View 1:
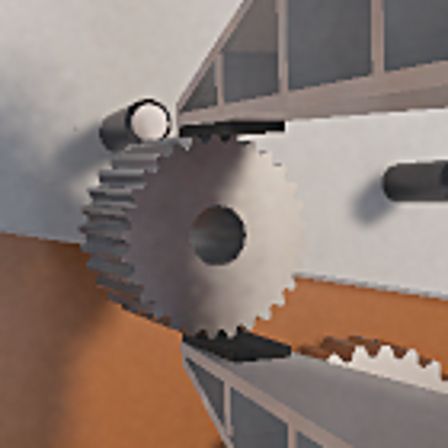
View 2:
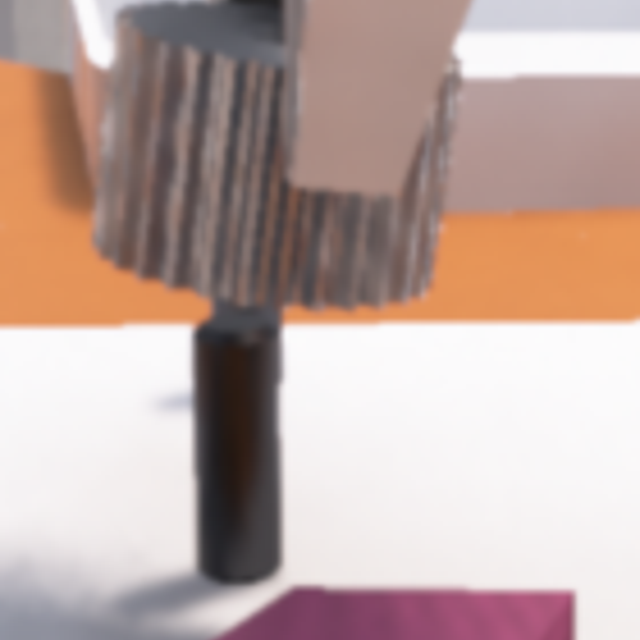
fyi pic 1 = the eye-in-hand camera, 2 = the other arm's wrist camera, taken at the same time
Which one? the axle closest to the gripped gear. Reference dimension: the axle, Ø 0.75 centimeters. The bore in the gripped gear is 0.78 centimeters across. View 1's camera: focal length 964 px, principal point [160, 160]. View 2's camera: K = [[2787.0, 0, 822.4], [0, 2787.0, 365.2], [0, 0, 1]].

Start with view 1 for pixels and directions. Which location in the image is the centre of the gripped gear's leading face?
[165, 228]

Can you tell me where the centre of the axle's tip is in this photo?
[149, 122]

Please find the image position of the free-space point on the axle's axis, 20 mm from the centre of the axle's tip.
[185, 110]

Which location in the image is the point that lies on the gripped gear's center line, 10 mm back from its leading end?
[193, 232]

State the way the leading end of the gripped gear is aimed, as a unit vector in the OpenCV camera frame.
[-0.37, 0.01, 0.93]

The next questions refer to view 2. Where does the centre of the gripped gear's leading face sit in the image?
[263, 262]

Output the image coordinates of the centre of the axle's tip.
[235, 322]

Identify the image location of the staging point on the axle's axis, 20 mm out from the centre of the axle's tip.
[230, 86]

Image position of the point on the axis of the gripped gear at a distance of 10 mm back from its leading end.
[279, 137]

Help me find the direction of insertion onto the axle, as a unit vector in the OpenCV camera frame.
[-0.04, 0.96, 0.28]

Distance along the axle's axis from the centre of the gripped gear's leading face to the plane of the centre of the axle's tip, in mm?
9 mm

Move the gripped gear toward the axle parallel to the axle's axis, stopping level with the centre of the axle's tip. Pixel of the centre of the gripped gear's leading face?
[265, 376]

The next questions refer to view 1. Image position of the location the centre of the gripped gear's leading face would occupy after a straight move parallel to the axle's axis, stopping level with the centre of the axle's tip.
[150, 226]

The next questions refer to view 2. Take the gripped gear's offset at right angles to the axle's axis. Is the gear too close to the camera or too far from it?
Too close

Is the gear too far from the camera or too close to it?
Too close to the camera, by 16 mm.

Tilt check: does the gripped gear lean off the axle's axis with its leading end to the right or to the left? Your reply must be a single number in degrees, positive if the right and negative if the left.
-8
